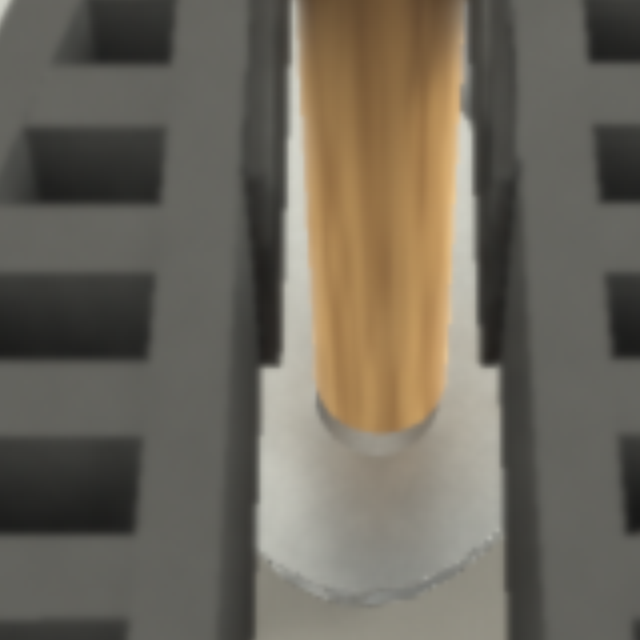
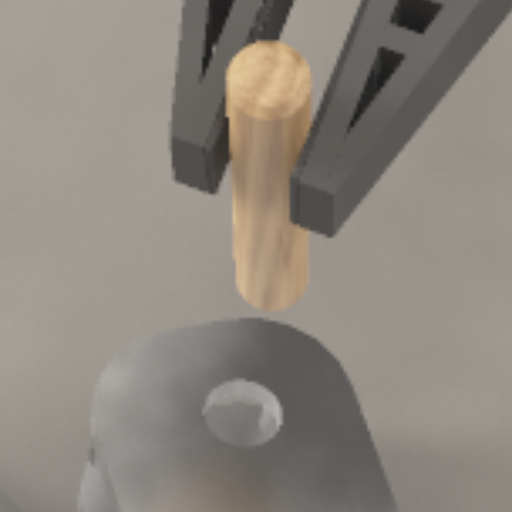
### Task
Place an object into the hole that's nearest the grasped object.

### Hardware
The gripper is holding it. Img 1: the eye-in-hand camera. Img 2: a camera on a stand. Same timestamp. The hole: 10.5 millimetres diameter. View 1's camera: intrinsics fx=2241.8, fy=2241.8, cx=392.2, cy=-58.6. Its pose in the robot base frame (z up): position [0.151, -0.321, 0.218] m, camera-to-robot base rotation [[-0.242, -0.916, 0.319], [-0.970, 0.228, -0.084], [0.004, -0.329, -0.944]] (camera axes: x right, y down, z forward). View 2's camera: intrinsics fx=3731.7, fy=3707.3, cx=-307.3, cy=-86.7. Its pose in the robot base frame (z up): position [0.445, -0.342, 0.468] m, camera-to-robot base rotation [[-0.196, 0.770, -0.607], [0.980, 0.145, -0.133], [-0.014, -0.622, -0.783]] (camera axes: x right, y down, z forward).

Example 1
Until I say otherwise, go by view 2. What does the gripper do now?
Swing the object's back end 3.3° right and 17.9° to the far side, pivoting on its lower end. Move the object 3.2 mm to the near side. Then slide it straight in.
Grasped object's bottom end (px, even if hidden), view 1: [380, 380]
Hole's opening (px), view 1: [377, 391]
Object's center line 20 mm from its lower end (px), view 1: [380, 238]
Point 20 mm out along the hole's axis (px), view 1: [376, 354]
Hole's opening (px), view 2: [243, 413]
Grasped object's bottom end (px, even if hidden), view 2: [272, 279]
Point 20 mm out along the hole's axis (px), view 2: [258, 334]
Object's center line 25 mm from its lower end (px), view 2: [271, 223]
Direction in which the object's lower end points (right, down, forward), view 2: [0.15, 0.37, 0.92]
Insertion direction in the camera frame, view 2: [0.01, 0.62, 0.78]
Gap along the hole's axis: 28.8 mm
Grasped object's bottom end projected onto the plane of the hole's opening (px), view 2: [249, 394]
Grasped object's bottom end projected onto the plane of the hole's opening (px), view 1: [380, 430]
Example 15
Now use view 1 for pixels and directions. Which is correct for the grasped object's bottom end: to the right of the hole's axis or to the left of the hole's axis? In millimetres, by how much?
Right, 0.3 mm
